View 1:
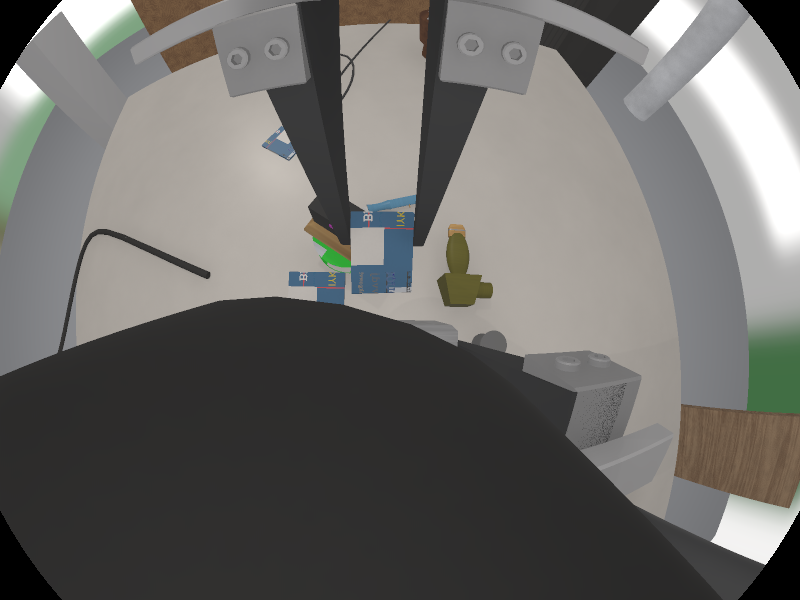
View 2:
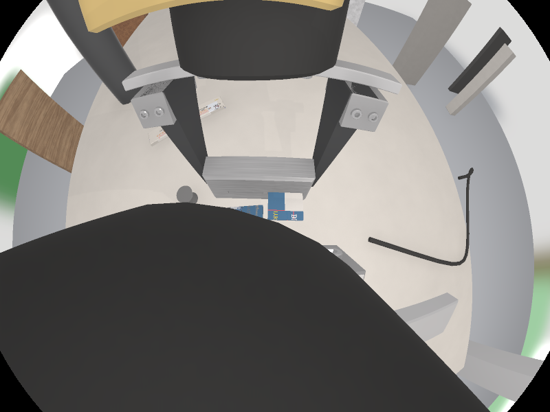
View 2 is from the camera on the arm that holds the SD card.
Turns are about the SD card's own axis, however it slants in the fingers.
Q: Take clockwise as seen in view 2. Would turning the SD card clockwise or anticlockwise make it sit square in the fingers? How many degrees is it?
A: 10° clockwise
